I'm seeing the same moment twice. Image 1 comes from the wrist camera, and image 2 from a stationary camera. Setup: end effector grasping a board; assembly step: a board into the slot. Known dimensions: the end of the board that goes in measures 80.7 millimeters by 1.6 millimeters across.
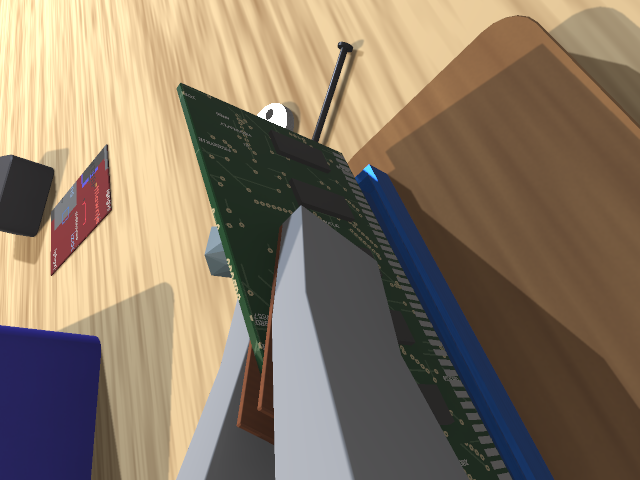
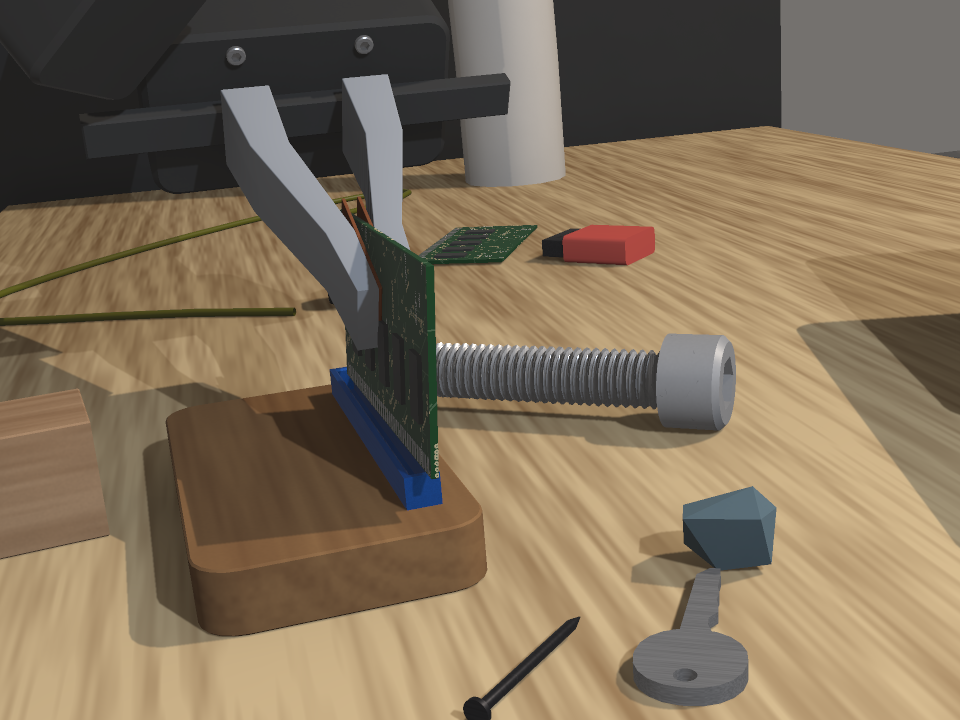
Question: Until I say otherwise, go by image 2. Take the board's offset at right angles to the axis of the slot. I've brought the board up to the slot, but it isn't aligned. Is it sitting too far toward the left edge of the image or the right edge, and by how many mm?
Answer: The right edge, 2.1 mm
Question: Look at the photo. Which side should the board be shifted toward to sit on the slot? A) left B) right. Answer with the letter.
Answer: A
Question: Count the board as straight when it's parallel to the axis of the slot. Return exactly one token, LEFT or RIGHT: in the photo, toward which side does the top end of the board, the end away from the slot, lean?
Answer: RIGHT
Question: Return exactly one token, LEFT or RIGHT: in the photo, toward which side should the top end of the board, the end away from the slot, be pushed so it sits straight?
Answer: LEFT
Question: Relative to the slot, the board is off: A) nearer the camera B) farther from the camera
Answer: A
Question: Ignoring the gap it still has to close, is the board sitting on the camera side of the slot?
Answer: Yes
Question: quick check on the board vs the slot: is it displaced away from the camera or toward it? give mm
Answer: toward the camera, 9.6 mm
